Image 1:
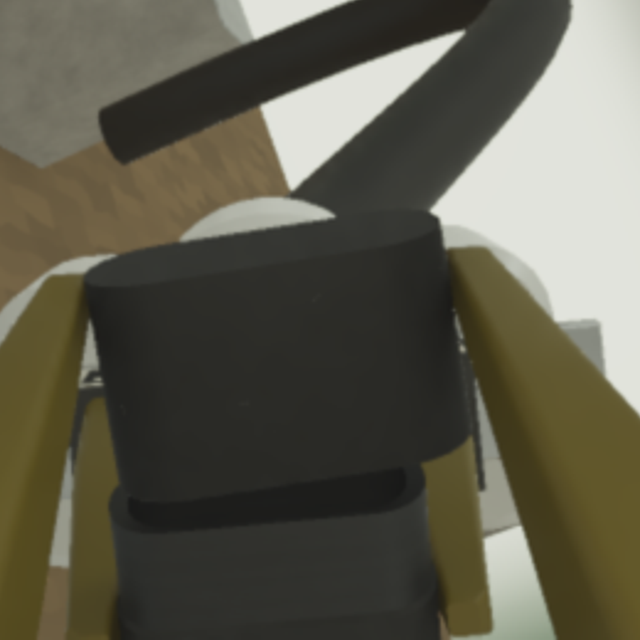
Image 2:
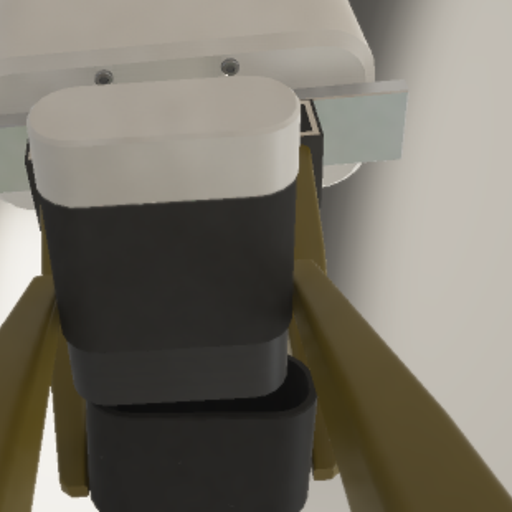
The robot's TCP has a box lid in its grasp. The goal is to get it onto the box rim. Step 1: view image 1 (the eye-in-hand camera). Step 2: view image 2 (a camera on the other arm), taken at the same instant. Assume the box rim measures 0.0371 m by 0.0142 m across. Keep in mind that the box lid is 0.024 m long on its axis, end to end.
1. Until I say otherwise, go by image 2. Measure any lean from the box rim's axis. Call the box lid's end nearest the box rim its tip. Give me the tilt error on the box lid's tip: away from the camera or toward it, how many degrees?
Away from the camera, 9°

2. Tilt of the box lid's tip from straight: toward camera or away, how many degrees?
Away, 9°

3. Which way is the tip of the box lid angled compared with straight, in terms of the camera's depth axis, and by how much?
Away from the camera, 9°

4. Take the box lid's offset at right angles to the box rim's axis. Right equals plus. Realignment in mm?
-3.7 mm

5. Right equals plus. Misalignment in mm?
3.7 mm

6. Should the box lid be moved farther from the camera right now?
No

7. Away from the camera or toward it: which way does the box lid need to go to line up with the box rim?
toward

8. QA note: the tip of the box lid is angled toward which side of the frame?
Right

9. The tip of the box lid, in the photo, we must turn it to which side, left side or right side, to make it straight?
left

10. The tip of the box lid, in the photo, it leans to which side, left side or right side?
right
